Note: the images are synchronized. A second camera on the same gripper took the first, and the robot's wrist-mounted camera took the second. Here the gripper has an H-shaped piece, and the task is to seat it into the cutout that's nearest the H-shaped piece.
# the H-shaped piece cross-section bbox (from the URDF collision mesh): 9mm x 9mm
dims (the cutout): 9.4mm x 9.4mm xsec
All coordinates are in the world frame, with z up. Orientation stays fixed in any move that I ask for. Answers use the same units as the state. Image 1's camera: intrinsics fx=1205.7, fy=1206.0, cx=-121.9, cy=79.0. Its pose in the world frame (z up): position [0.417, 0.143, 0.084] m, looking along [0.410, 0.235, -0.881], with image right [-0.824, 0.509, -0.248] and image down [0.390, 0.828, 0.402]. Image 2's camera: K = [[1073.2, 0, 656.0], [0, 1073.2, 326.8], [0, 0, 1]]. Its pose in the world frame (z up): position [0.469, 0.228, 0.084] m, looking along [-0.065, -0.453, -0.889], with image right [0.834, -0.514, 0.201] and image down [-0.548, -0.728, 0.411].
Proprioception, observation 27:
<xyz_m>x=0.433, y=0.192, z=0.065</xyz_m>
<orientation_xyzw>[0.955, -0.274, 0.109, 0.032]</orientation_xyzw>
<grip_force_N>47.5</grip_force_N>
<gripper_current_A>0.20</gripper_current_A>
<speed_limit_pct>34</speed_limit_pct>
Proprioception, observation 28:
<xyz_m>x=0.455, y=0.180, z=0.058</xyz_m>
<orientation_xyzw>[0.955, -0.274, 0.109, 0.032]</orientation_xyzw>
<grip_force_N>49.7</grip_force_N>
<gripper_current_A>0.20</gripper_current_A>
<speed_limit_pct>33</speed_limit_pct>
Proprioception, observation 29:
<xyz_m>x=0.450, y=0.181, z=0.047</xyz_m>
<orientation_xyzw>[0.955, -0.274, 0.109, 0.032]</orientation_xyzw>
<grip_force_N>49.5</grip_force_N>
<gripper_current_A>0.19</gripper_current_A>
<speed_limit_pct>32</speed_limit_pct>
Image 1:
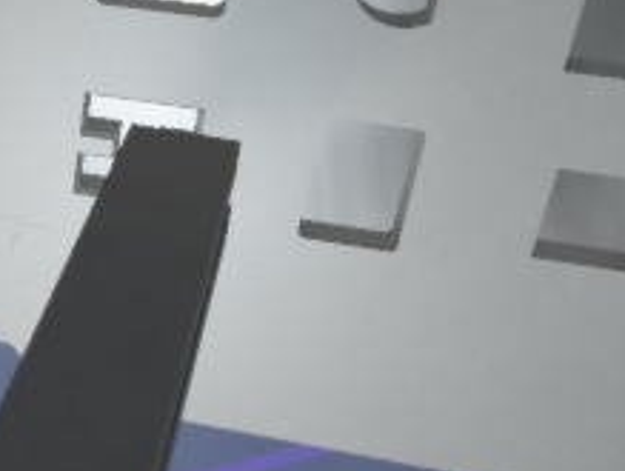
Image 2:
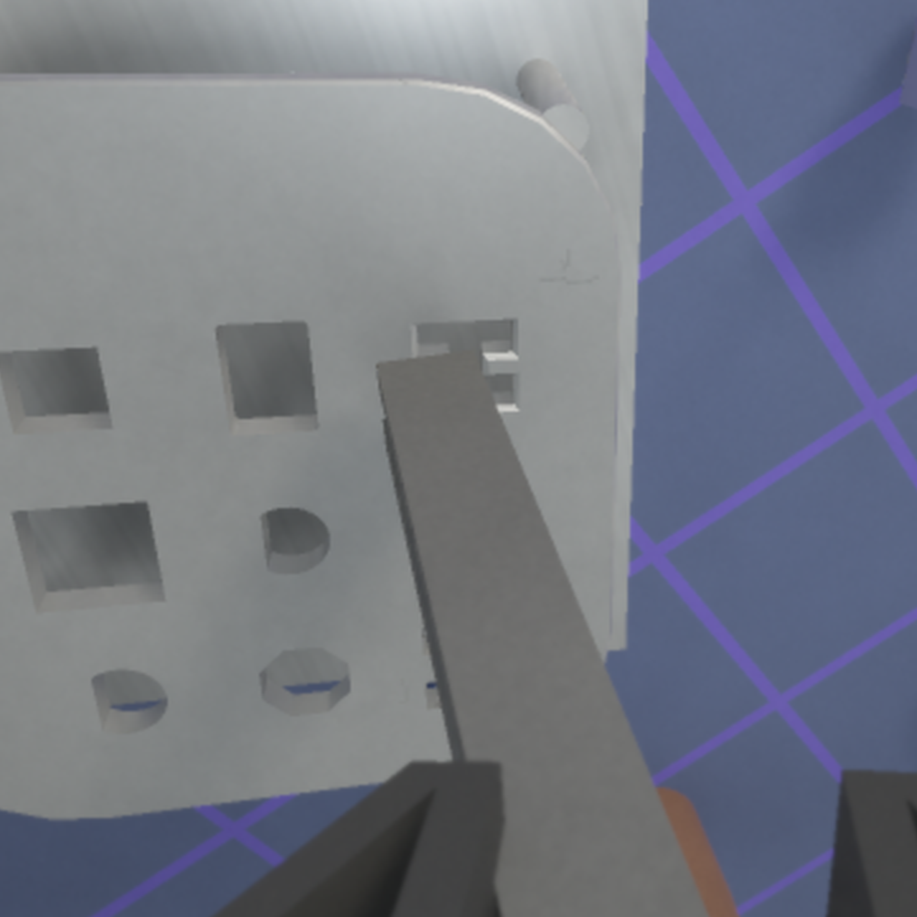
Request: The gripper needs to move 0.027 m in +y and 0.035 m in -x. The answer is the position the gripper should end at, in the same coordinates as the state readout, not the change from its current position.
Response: x=0.415, y=0.208, z=0.047
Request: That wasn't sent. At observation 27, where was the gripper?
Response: x=0.433, y=0.192, z=0.065
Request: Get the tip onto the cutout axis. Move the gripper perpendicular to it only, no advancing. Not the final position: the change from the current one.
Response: x=0.003, y=-0.002, z=0.000
